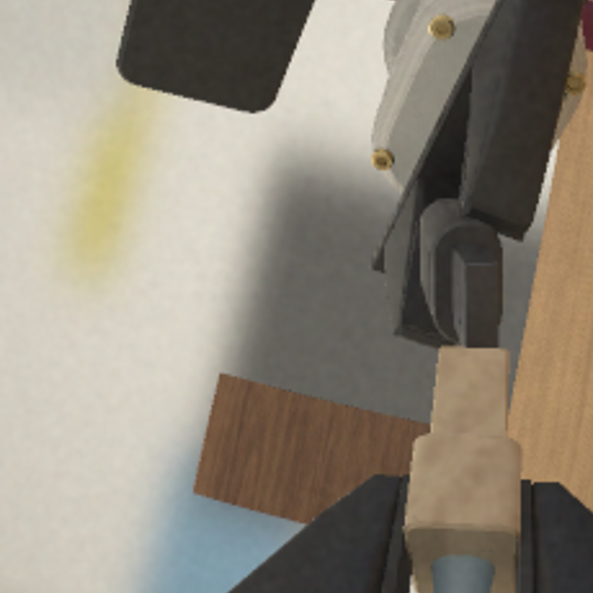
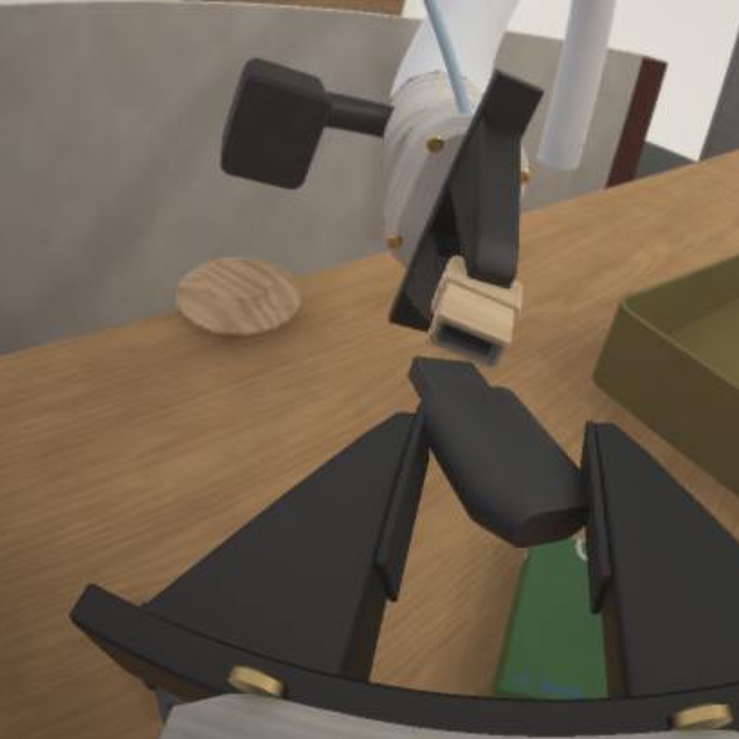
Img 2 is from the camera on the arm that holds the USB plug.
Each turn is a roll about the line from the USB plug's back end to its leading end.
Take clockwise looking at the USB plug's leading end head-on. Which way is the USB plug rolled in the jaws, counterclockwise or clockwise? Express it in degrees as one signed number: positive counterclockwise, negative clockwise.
22
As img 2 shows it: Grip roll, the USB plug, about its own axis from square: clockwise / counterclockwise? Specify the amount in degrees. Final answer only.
clockwise, 22°
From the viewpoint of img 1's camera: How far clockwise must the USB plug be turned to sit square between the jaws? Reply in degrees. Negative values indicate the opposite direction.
22
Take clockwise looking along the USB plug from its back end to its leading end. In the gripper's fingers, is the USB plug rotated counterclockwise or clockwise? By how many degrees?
clockwise, 22°
